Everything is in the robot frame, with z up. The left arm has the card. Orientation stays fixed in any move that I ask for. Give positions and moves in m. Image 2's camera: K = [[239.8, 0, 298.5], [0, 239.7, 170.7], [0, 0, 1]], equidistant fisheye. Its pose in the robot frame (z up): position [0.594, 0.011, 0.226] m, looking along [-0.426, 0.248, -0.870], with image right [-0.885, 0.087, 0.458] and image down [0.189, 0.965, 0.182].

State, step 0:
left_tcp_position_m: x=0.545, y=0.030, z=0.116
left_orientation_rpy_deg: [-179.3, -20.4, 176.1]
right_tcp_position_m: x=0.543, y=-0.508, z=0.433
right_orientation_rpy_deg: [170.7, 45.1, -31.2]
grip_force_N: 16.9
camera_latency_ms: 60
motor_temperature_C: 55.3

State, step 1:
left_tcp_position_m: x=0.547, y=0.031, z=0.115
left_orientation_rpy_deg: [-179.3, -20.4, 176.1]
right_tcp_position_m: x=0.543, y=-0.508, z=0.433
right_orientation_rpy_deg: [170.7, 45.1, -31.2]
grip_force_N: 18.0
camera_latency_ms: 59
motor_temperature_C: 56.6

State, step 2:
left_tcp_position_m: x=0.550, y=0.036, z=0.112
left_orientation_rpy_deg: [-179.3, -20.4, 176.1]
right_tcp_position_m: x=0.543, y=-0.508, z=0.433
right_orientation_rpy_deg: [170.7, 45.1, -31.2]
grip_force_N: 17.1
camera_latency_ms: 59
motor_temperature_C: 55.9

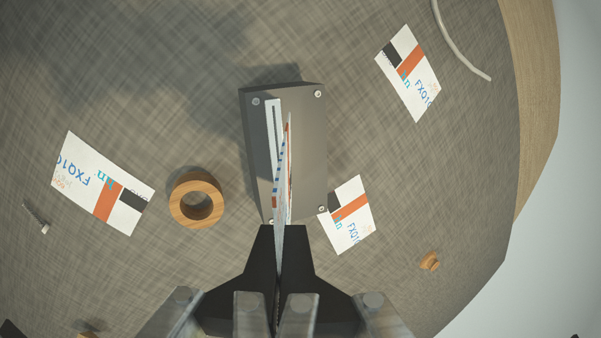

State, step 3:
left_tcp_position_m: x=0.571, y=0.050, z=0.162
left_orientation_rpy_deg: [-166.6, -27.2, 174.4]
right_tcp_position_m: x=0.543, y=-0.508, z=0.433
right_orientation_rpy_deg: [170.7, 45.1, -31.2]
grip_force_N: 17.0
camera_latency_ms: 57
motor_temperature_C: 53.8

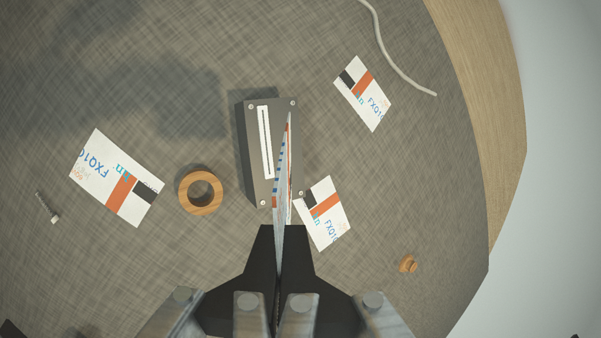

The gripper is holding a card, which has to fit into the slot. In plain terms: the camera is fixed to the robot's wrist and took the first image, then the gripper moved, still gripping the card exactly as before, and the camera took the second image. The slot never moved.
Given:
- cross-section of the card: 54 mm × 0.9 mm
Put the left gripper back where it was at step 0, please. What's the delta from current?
x=-0.026, y=-0.020, z=-0.046
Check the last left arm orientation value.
[-166.6, -27.2, 174.4]
